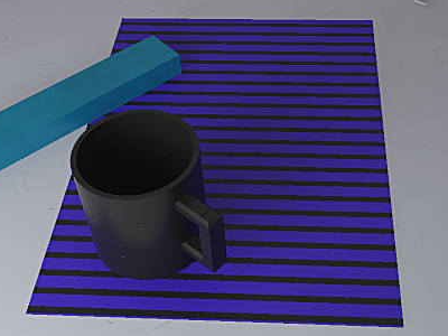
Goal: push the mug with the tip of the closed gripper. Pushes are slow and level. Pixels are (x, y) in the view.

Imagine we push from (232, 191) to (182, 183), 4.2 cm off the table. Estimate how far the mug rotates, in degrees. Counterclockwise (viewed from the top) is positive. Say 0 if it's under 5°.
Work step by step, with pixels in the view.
In the view, it goes mostly left.
The center of mass is at (151, 205). Projected to the push's height, it's at (150, 196).
The push's line passes above the center of mass.
Pushing left, above the center of mass, turns it counterclockwise.
Answer: 9
